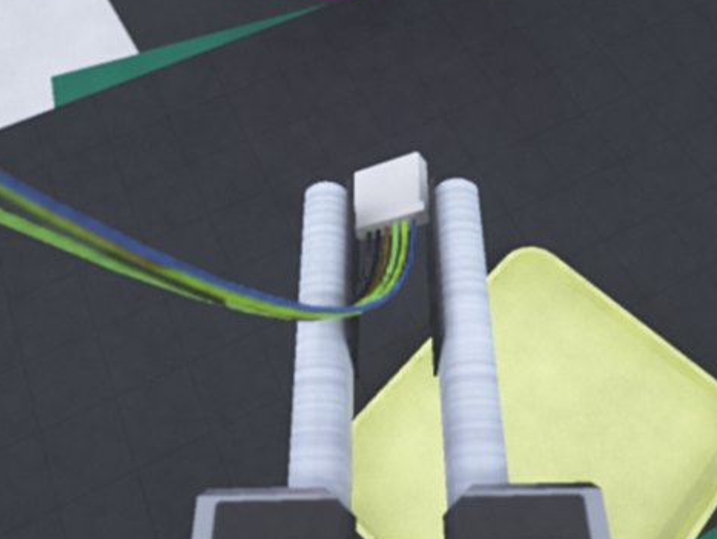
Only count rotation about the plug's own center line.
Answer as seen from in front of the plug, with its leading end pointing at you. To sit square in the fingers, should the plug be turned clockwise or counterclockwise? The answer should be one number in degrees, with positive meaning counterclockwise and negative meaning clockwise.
26.6

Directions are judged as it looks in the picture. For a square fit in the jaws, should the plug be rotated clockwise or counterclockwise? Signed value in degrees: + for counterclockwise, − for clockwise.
-26.6

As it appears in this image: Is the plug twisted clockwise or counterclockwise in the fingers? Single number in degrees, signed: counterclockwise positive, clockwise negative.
26.6
